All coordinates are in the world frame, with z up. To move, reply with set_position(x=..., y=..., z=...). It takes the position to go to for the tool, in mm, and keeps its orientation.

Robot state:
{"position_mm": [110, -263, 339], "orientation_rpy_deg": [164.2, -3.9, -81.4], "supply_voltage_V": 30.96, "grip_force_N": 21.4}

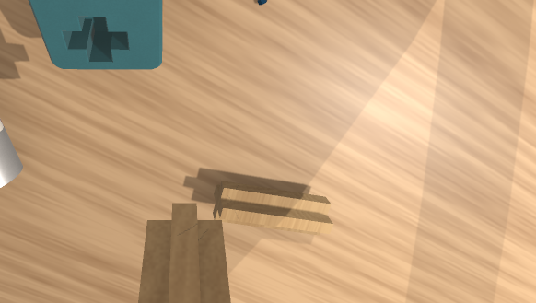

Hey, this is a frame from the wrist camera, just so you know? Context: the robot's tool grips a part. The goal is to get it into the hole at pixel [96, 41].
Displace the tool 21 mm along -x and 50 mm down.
set_position(x=89, y=-263, z=289)

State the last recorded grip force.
21.4 N
